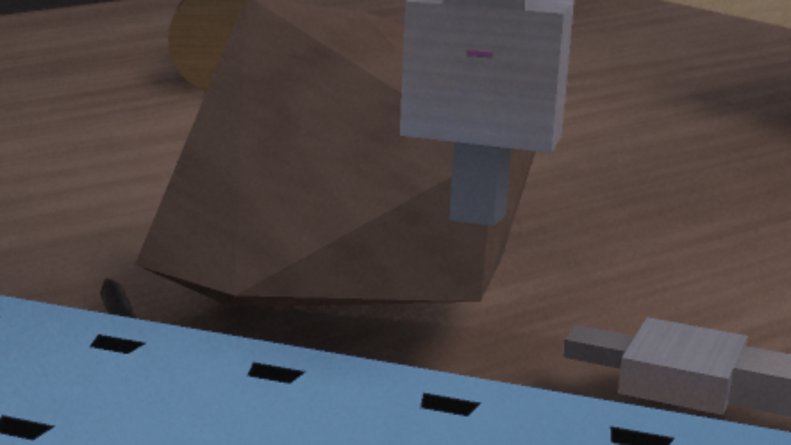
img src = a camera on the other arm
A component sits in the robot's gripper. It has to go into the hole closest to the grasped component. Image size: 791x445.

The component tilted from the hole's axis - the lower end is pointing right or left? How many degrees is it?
0 degrees
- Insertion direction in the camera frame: [0.01, 0.93, 0.38]
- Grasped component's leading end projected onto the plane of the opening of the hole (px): (461, 407)
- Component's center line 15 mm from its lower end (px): (482, 98)
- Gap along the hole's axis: 25.4 mm
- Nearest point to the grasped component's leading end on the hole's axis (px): (460, 216)
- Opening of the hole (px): (448, 404)
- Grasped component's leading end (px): (474, 218)
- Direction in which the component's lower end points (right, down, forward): [0.02, 0.91, 0.41]
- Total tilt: 2 degrees
